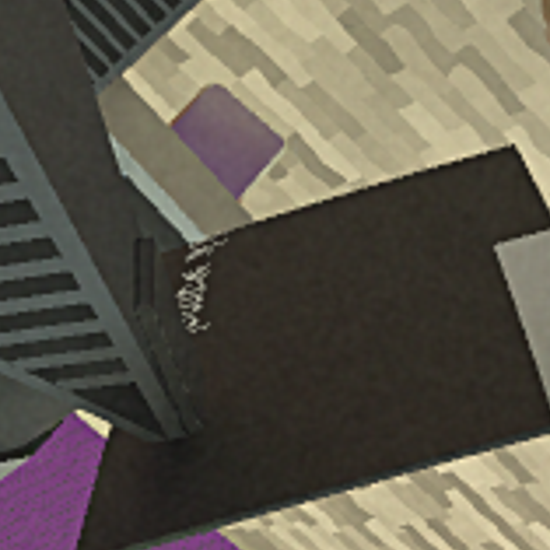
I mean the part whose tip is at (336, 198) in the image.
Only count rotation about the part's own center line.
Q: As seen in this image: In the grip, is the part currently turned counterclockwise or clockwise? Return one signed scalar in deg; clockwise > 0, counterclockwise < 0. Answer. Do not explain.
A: -12
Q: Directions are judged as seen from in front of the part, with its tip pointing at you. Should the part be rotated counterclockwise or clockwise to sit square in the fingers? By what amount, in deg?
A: Counterclockwise, 12 deg
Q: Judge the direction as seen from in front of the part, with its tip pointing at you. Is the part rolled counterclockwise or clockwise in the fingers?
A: Clockwise
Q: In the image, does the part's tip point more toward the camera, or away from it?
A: Away
